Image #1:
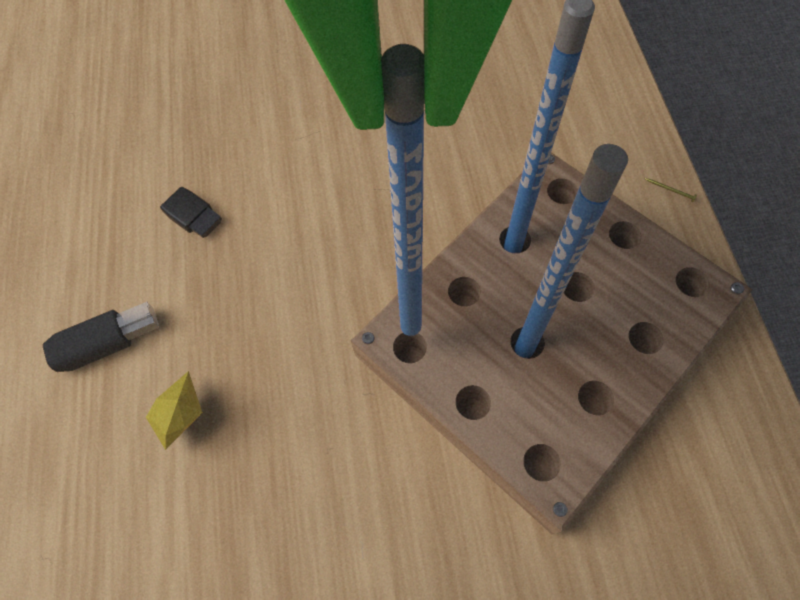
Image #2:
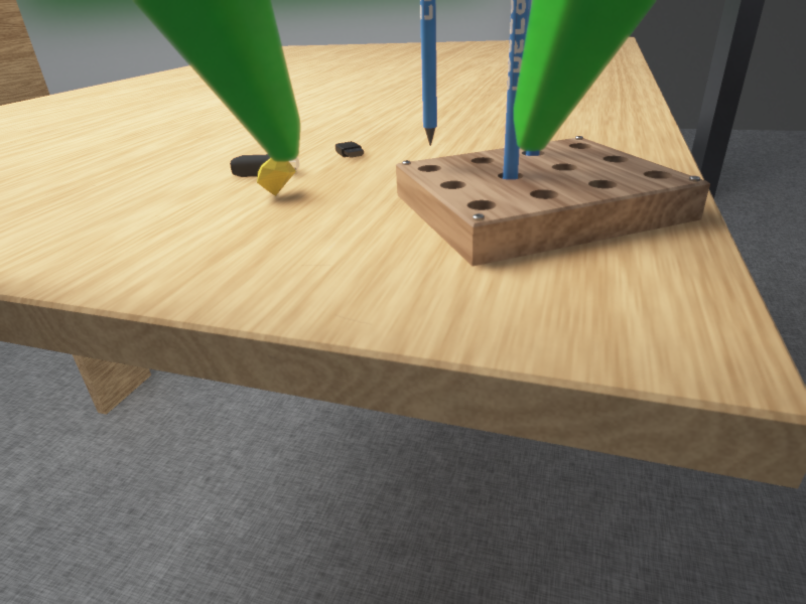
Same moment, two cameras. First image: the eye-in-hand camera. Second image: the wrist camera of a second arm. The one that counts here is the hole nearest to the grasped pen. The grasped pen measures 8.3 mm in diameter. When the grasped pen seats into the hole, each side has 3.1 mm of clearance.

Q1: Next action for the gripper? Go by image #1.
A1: It's lined up and straight, so slide it straight in.
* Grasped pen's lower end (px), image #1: [411, 335]
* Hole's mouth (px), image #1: [409, 347]
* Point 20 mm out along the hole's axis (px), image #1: [408, 330]
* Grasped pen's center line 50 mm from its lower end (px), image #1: [409, 282]
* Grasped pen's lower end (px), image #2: [430, 145]
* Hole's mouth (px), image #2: [429, 168]
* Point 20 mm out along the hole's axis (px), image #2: [428, 134]
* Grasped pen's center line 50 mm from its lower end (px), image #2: [428, 53]
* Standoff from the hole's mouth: 0.0136 m
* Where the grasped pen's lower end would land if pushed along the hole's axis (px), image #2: [431, 168]
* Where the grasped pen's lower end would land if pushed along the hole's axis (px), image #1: [411, 347]
